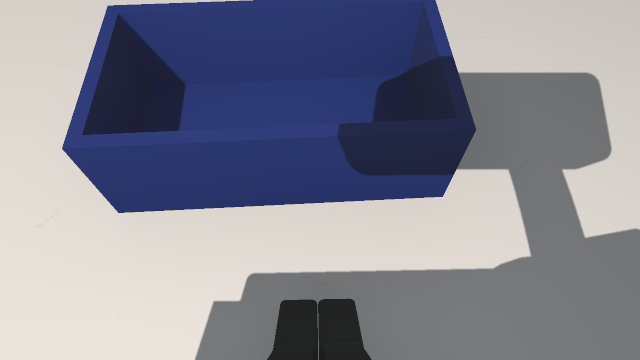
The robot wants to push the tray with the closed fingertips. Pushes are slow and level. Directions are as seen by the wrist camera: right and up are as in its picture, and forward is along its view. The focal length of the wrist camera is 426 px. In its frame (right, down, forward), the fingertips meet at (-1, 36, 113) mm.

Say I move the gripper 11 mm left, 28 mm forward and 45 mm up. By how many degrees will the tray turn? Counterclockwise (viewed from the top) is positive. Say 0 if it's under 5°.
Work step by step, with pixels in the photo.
The push goes from (317, 316) to (283, 153).
In the photo, it goes mostly up.
The center of mass is at (278, 110). Projected to the push's height, it's at (280, 125).
The push's line passes through the center of mass.
Pushing up, through the center of mass, slides it with almost no turn.
Answer: 0
